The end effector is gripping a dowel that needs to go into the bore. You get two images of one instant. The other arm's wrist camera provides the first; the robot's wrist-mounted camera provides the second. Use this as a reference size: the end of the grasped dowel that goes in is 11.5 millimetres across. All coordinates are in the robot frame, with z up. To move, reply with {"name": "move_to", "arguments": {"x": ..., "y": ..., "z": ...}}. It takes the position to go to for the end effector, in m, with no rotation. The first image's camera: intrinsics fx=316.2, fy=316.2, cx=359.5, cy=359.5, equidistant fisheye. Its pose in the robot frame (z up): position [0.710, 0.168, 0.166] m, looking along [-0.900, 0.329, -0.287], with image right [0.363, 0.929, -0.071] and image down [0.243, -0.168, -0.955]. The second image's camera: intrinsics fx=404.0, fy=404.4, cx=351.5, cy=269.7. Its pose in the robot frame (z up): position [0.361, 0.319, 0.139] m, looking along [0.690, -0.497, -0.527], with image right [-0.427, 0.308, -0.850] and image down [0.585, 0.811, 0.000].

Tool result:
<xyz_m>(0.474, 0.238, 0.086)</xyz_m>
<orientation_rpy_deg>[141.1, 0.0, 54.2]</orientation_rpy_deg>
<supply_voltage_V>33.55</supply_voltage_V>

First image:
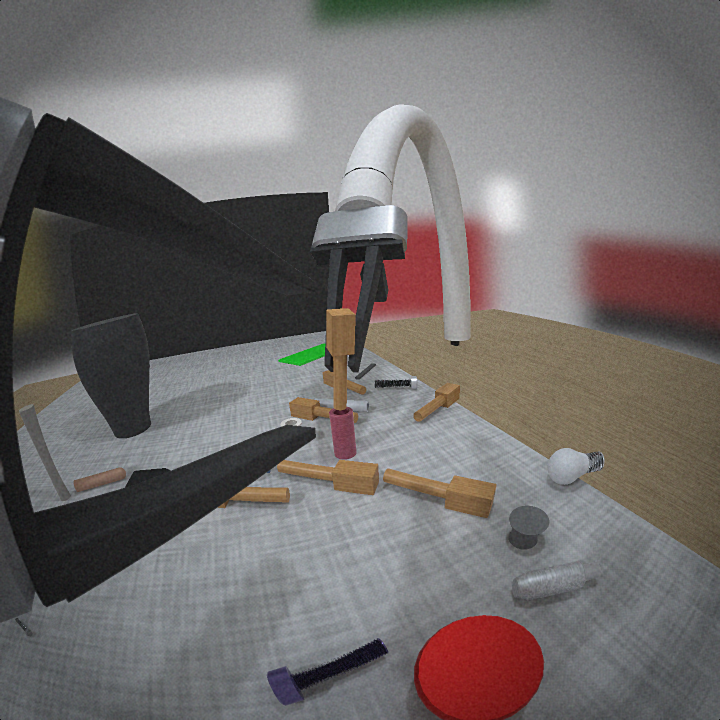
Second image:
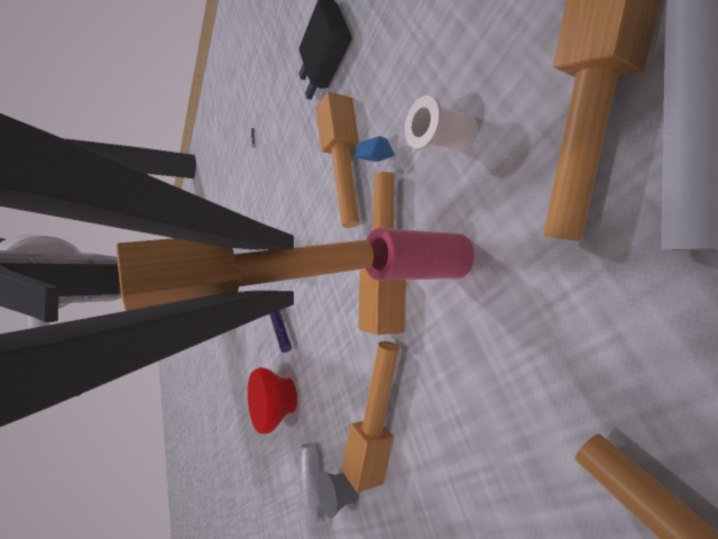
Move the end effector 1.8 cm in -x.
{"name": "move_to", "arguments": {"x": 0.456, "y": 0.238, "z": 0.086}}

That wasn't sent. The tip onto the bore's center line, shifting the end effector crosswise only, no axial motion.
{"name": "move_to", "arguments": {"x": 0.473, "y": 0.238, "z": 0.086}}

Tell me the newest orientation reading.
[141.1, 0.0, 54.2]
